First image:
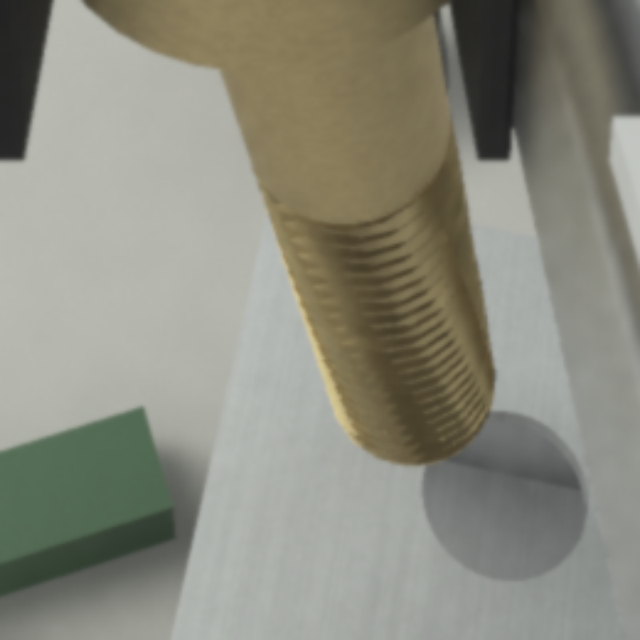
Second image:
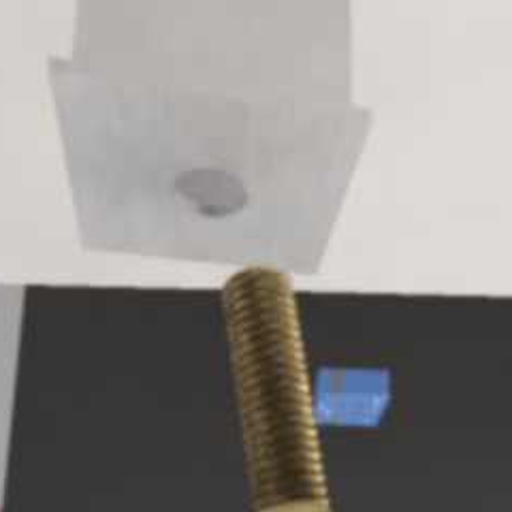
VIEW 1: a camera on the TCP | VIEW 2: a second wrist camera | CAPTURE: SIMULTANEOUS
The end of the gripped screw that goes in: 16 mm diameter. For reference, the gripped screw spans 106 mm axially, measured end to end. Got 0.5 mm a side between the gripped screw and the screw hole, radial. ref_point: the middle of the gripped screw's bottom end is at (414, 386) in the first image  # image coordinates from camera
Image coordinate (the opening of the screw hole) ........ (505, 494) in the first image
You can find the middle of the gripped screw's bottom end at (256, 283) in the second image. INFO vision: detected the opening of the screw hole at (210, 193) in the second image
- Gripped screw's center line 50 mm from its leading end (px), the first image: (353, 146)
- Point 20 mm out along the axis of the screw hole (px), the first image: (526, 426)
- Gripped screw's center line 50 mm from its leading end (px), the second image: (290, 498)
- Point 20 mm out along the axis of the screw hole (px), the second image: (207, 273)
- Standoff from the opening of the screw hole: 20.4 mm
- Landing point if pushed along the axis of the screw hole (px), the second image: (258, 204)
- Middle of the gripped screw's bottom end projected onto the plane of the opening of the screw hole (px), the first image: (400, 457)
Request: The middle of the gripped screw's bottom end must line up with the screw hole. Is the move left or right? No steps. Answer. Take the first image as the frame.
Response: Right
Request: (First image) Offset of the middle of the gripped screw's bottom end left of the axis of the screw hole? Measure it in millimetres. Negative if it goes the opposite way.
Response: 11.1
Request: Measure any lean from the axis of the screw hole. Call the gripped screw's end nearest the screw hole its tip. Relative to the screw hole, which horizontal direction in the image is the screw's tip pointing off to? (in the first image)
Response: Right
